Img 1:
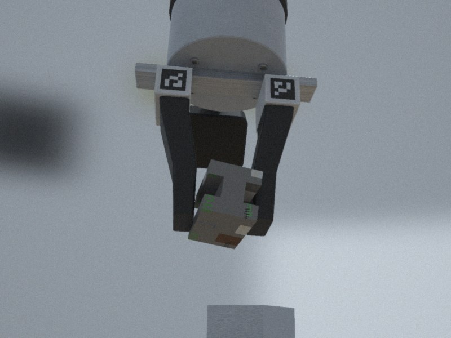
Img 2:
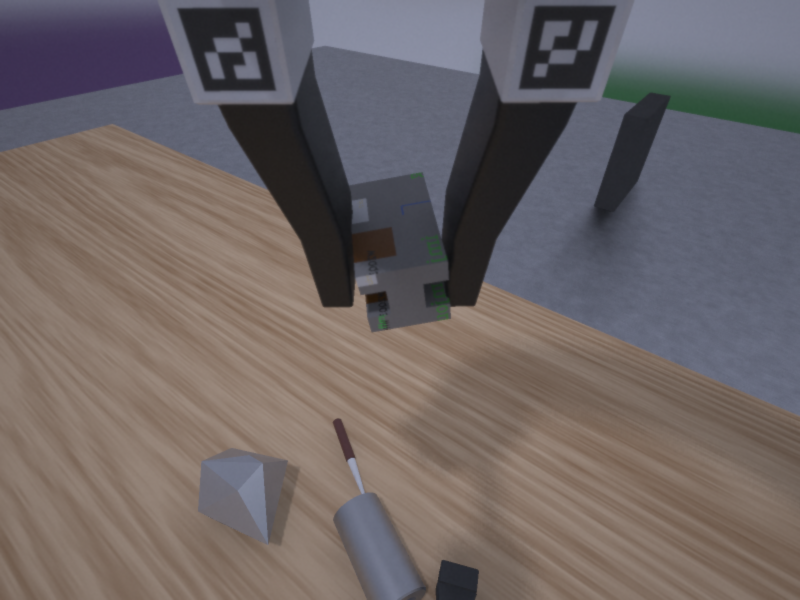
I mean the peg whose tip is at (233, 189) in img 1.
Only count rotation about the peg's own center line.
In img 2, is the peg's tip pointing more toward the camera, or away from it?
Away
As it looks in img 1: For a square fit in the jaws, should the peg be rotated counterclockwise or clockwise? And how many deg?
7° counterclockwise
